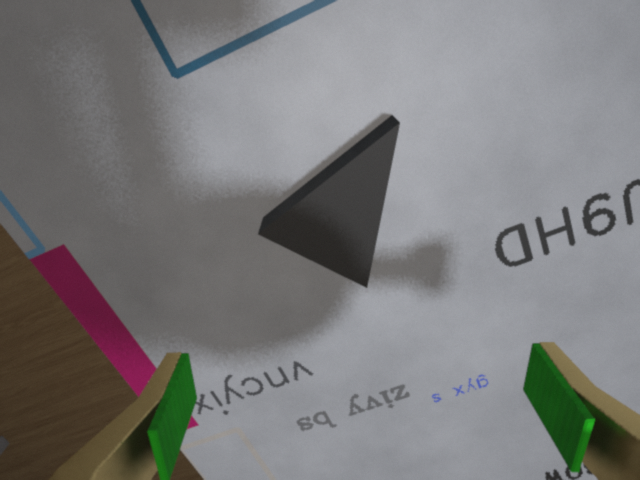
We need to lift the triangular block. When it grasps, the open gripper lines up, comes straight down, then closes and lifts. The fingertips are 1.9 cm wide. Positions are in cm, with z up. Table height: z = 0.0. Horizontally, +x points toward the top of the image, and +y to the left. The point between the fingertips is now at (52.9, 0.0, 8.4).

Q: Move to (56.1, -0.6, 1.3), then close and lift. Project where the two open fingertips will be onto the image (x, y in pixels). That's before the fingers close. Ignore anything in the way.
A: (239, 206) and (483, 199)

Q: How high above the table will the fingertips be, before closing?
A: 1.3 cm

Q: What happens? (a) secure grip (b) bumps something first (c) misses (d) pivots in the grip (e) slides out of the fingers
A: a

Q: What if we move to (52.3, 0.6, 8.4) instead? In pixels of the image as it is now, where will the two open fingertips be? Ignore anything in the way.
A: (176, 390) and (503, 381)

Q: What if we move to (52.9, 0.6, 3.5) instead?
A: (207, 296) and (461, 289)

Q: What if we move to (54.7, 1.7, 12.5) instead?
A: (59, 443) and (545, 430)

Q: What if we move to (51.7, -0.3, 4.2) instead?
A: (228, 329) and (483, 322)
